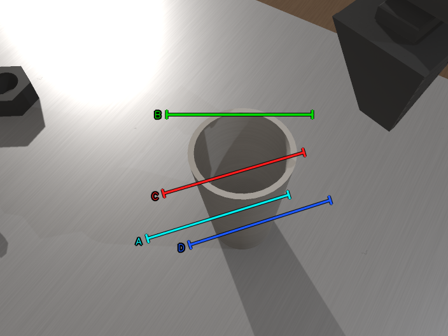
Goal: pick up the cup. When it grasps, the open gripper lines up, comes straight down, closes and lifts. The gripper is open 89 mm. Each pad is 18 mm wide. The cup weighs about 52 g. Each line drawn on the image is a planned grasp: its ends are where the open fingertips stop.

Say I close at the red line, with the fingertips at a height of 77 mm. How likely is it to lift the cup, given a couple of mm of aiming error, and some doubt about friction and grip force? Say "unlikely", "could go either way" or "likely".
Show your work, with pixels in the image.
Open fingertips: (163, 193) and (303, 152)
Way in: clear.
The fingers overlap it by 20 mm from their tips.
Width at the pads: 60 mm
Once gripped, the pads press on it about 5° from head-on.
Weight: about 52 g
Center of mass: (242, 192), 2 mm horizontally from the middle of where it's gripped
The pads can hold that.
Answer: likely
